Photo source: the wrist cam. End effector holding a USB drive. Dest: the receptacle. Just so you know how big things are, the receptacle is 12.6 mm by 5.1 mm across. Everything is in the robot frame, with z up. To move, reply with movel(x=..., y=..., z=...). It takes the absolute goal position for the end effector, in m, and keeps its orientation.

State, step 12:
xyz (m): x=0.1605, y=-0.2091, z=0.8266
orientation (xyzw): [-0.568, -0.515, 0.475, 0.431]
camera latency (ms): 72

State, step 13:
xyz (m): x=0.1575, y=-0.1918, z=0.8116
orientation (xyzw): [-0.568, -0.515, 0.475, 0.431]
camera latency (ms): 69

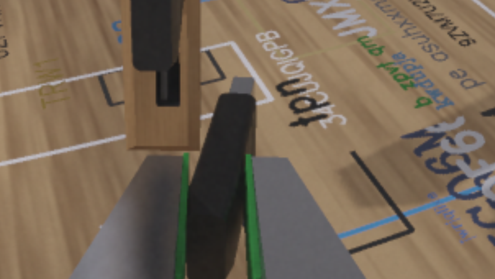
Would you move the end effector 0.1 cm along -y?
movel(x=0.1575, y=-0.1928, z=0.8116)
